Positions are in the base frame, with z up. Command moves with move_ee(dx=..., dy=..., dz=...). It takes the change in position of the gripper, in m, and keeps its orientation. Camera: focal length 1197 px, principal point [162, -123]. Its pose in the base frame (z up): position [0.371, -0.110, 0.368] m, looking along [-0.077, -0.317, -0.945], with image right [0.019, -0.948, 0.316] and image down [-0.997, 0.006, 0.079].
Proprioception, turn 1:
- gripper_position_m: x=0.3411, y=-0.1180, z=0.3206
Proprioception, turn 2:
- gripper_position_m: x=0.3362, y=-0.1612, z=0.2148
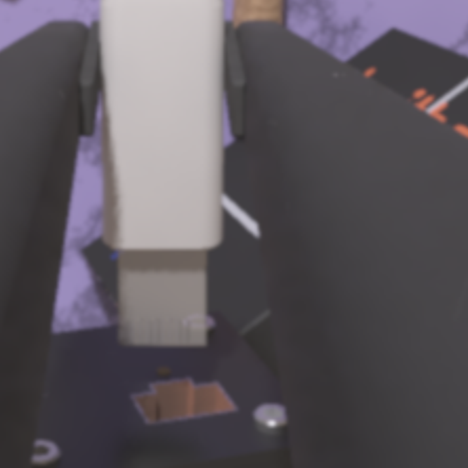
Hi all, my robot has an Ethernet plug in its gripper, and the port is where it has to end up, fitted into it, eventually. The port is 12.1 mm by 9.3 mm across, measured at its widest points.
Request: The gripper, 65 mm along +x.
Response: move_ee(dx=0.0650, dy=0.0000, dz=0.0000)
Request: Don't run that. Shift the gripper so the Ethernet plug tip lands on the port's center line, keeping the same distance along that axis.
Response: move_ee(dx=0.0000, dy=-0.0020, dz=0.0037)
